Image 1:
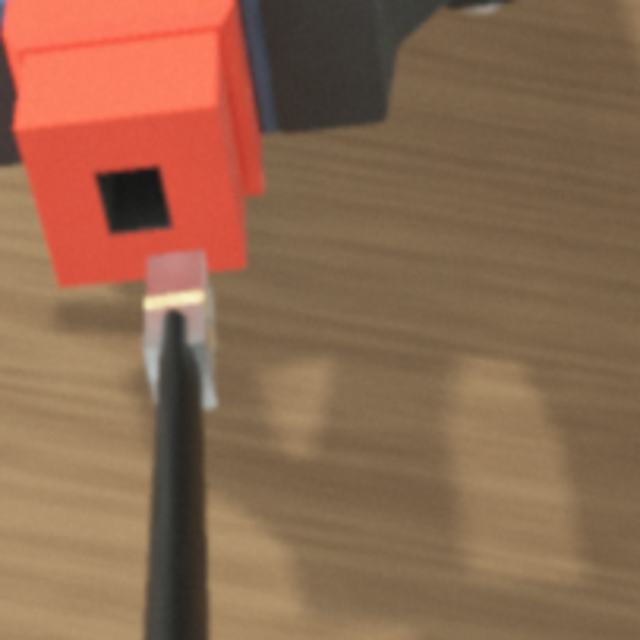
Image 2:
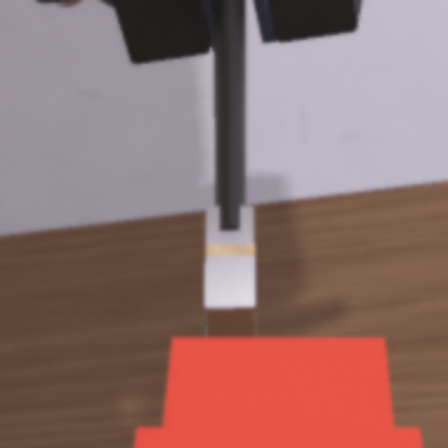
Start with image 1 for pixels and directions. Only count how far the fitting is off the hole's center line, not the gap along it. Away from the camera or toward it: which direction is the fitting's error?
Toward the camera.

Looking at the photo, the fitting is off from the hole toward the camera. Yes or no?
Yes

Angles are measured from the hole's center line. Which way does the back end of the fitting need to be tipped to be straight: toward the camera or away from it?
The back end needs to be tipped away from the camera.

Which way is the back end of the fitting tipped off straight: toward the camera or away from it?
The back end is tipped toward the camera.

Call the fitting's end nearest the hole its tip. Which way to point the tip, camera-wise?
Toward the camera.

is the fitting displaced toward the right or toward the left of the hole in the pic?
toward the right

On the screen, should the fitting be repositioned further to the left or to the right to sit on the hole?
It should be repositioned further to the left.
